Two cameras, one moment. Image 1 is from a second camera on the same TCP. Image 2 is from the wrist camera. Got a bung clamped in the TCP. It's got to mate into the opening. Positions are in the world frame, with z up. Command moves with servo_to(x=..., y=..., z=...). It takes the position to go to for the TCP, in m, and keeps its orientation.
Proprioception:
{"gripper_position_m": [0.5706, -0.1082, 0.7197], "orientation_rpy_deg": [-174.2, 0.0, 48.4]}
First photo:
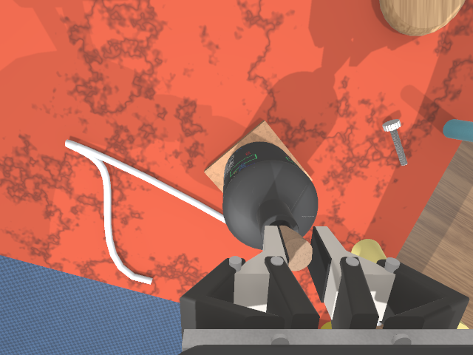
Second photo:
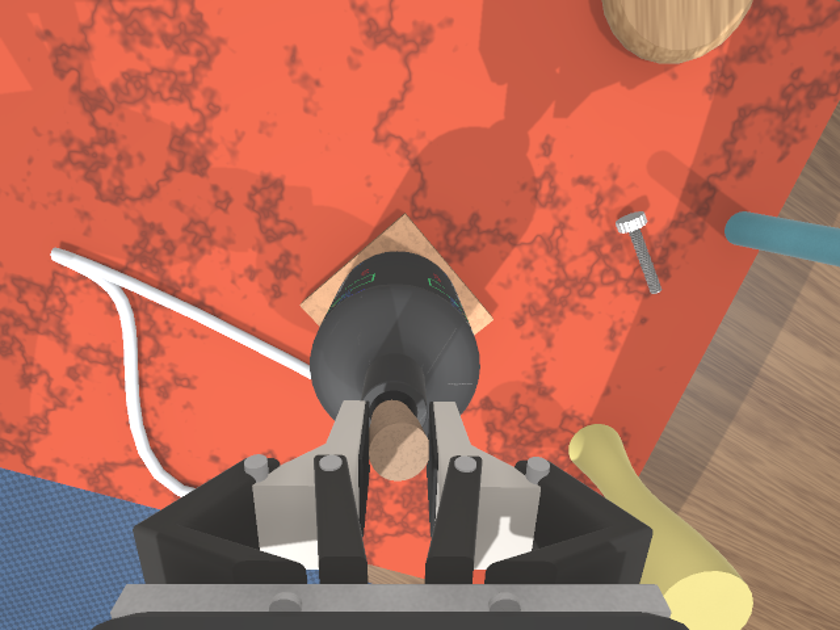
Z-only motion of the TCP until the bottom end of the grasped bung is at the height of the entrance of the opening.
servo_to(x=0.5706, y=-0.1082, z=0.7127)

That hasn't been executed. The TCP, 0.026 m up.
servo_to(x=0.5706, y=-0.1082, z=0.7457)
